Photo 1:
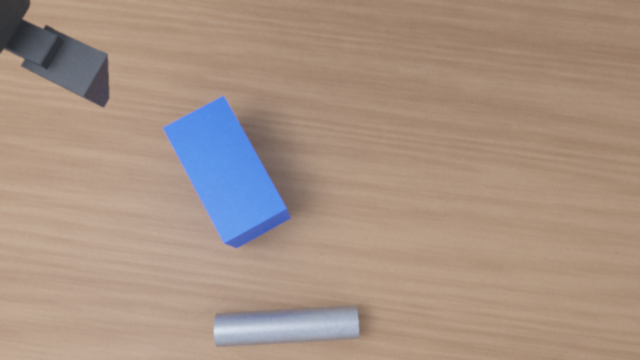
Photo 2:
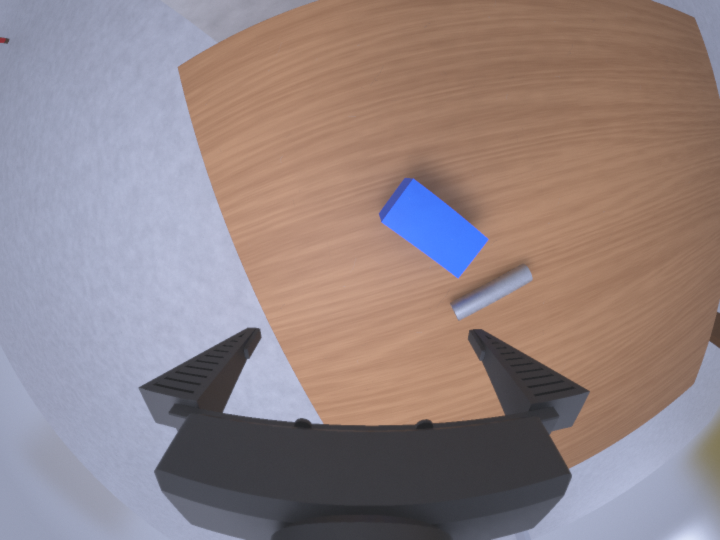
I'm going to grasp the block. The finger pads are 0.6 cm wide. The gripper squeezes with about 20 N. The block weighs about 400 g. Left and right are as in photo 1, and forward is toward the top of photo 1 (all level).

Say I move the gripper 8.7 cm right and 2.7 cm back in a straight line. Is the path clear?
Yes.
